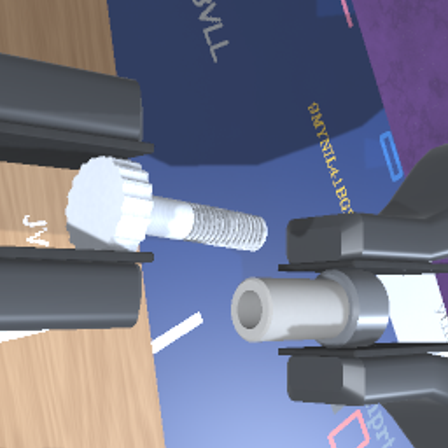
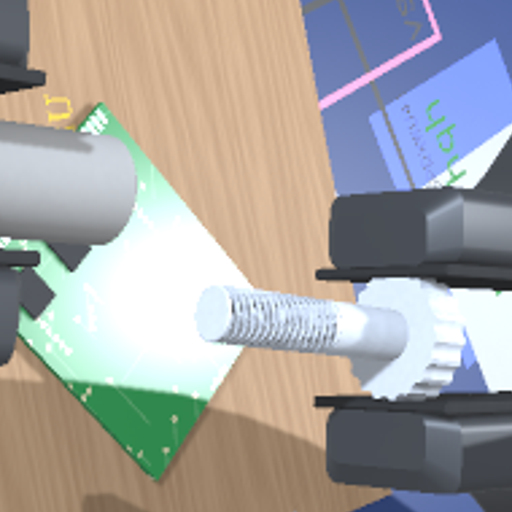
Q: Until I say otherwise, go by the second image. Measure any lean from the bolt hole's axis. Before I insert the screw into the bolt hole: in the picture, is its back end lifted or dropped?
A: Dropped
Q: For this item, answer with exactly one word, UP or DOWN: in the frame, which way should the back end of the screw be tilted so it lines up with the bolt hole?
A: UP
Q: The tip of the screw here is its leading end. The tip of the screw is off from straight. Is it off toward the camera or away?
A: away
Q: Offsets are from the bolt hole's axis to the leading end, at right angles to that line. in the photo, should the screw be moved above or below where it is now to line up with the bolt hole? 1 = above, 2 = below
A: 1
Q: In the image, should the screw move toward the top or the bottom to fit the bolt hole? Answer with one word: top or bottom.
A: top
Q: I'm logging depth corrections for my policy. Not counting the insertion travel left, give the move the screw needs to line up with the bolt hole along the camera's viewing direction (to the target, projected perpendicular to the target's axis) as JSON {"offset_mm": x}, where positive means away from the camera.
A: {"offset_mm": 9}
